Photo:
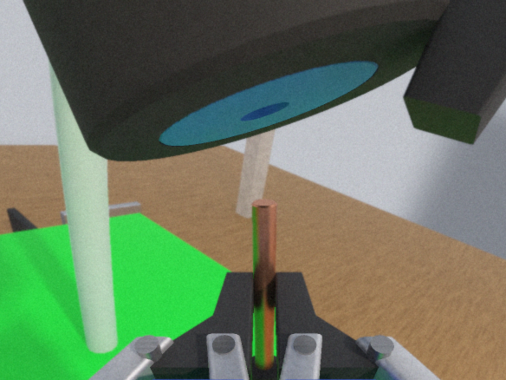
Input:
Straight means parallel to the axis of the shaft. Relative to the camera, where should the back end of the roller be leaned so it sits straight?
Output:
Toward the camera
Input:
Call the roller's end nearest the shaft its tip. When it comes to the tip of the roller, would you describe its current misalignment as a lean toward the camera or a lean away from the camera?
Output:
Toward
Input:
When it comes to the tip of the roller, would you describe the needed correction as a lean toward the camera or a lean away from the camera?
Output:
Away
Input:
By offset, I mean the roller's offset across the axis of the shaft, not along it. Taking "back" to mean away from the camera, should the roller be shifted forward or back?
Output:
back
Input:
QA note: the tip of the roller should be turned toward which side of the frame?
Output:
Left
